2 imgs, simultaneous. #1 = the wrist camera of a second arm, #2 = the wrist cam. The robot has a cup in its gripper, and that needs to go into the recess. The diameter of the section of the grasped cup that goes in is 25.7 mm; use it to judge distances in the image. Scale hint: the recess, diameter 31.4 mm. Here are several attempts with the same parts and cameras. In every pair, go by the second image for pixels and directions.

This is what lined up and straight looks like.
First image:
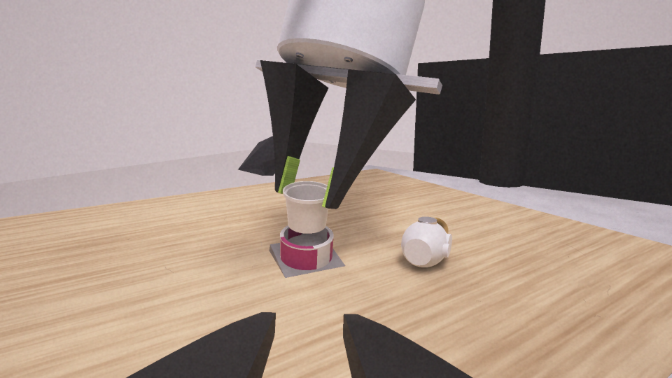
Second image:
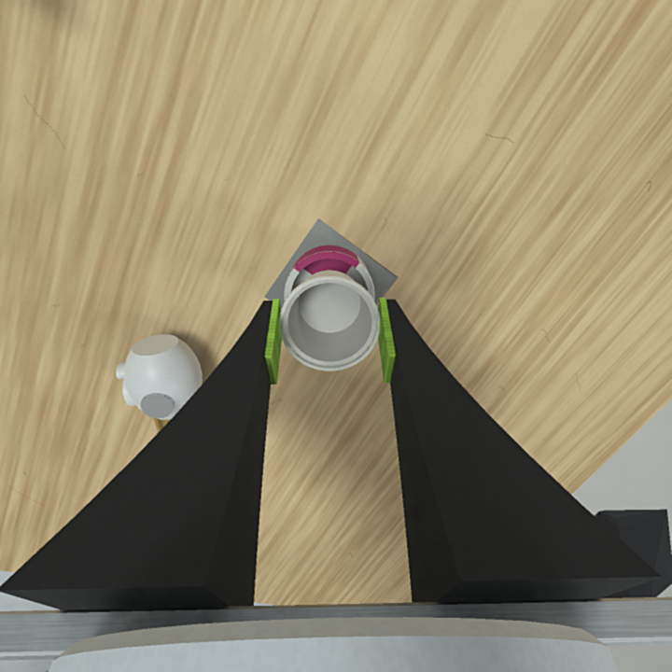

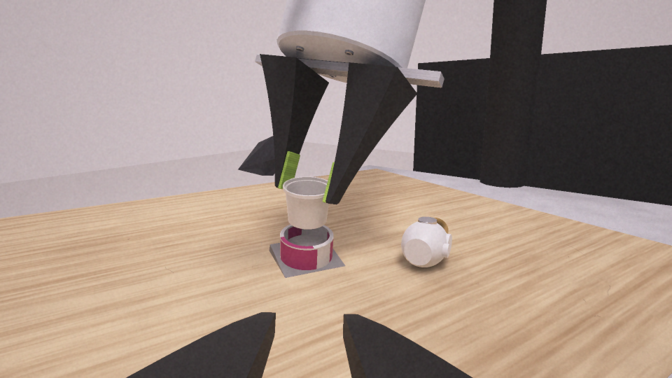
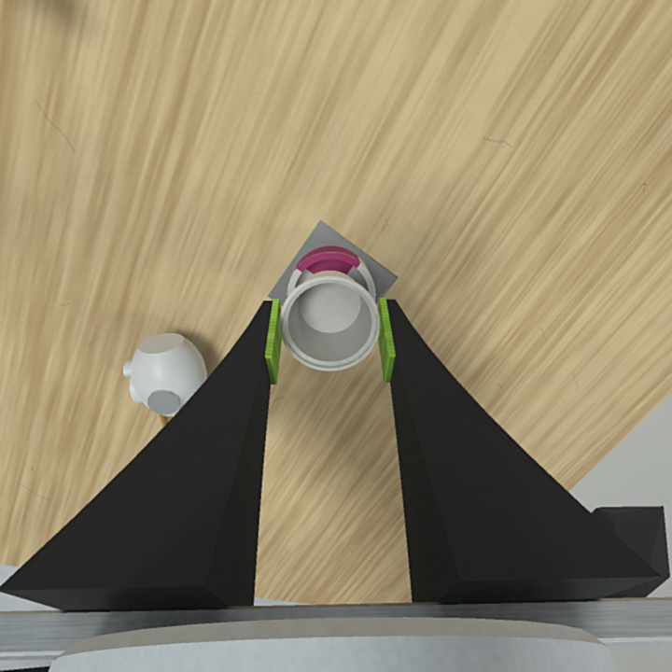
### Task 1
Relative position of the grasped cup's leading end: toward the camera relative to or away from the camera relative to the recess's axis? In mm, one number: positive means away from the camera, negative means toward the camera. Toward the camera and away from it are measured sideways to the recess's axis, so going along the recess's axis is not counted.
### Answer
-0.9
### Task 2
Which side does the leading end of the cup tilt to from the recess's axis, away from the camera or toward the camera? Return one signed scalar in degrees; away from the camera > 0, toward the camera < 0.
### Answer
0
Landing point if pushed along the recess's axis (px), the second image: (329, 295)

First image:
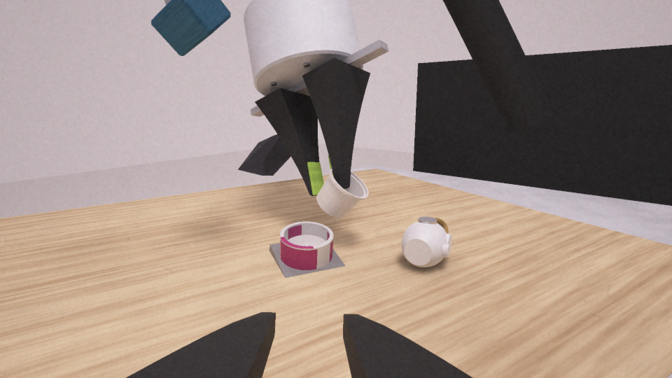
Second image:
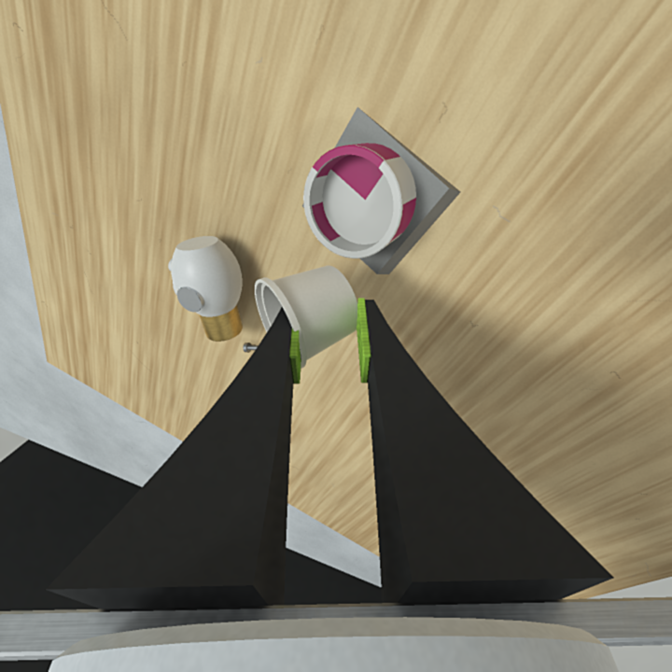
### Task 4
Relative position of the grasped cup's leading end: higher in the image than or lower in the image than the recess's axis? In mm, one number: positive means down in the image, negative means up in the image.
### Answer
30.7
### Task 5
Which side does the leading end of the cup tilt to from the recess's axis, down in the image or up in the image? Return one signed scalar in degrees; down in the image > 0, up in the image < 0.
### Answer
-8
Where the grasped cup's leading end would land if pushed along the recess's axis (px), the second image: (350, 290)

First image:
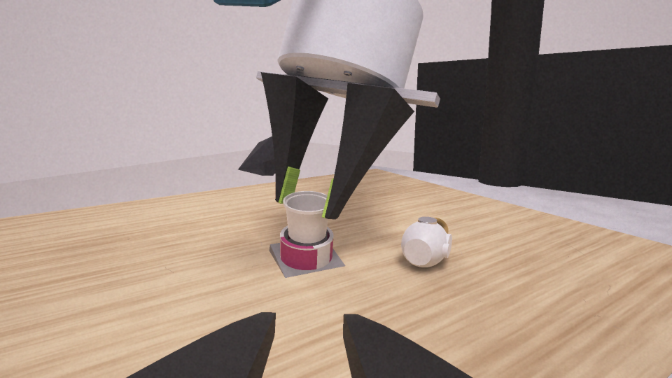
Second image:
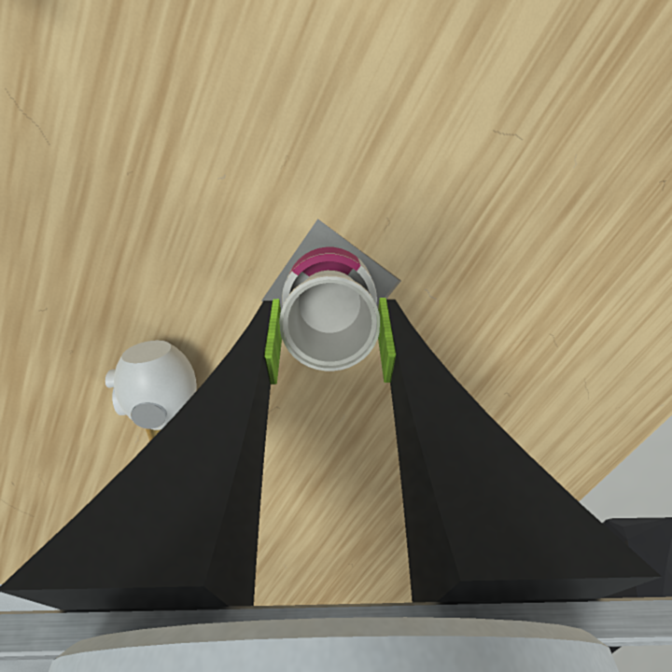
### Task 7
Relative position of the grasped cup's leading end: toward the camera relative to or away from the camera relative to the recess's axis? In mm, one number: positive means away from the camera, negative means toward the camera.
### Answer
0.4
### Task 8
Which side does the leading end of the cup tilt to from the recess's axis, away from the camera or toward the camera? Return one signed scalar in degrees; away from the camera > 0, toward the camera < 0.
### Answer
0
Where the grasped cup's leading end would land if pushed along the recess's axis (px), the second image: (329, 303)
